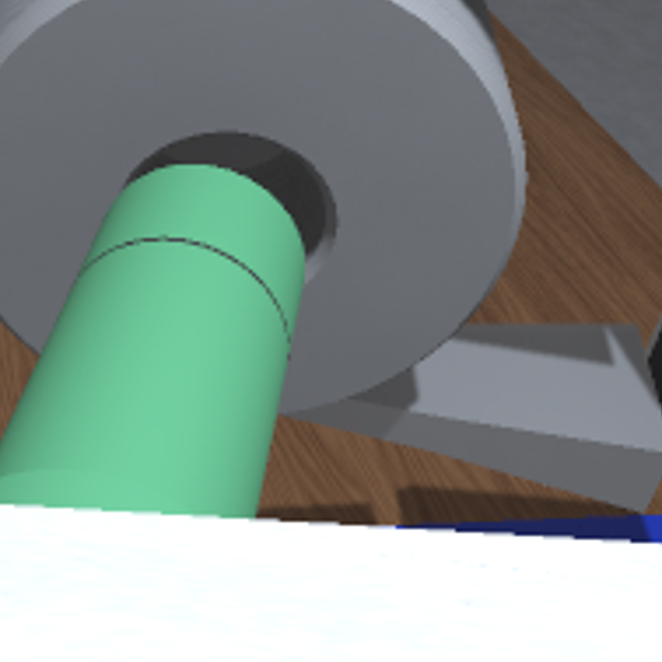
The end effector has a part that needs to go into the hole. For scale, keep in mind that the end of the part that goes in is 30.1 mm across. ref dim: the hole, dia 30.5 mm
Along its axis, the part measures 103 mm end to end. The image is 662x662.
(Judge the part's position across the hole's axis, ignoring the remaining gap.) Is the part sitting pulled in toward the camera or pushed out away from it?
Pulled in toward the camera, 2.9 mm.

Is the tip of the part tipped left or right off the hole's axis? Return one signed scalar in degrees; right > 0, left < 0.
+9

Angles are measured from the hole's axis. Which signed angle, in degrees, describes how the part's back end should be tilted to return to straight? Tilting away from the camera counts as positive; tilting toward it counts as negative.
+11°

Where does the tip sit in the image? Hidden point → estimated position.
[201, 261]

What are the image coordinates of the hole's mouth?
[226, 226]

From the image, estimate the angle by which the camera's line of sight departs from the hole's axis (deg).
38°

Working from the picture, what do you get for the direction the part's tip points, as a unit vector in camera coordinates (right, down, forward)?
[0.09, -0.61, 0.78]

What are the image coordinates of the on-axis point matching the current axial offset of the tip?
[228, 276]

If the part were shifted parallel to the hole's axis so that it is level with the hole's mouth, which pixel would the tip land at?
[201, 211]

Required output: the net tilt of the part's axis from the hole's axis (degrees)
14°
